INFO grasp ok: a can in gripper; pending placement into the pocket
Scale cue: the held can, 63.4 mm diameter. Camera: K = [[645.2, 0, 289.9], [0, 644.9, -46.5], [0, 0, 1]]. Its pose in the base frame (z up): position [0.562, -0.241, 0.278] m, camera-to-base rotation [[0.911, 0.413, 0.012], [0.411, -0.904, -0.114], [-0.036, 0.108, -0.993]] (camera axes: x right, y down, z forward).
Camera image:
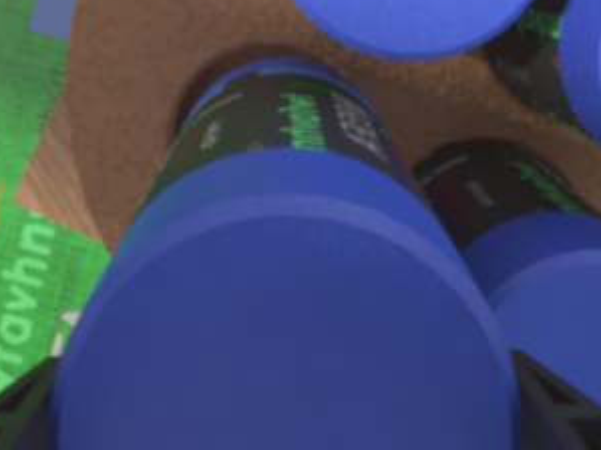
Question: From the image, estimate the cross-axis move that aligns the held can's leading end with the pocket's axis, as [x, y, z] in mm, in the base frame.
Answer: [-4.4, -1.9, 0.2]
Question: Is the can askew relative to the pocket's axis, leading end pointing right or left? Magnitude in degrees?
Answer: 0.1 degrees left
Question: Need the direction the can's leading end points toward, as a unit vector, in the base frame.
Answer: [0.00, -0.11, -0.99]
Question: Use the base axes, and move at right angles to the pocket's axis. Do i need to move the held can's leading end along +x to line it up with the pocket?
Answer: no
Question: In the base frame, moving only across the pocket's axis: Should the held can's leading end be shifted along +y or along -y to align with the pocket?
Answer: -y
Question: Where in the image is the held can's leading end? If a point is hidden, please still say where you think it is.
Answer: (283, 160)
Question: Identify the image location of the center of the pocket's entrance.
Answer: (269, 142)
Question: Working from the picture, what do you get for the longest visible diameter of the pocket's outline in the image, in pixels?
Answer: 195
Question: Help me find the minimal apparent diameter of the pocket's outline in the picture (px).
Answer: 193
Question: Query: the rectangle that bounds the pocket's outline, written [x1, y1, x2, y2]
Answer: [171, 44, 366, 239]
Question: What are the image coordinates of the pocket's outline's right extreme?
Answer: (366, 145)
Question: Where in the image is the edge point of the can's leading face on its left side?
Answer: (186, 157)
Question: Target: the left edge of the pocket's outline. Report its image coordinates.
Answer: (171, 139)
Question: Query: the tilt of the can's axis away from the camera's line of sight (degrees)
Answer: 18.3
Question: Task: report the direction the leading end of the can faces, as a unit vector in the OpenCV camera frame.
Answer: [-0.01, -0.01, 1.00]
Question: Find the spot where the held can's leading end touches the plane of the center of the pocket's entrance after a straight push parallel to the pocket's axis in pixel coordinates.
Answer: (283, 142)
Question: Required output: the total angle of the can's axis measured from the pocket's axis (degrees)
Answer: 0.4
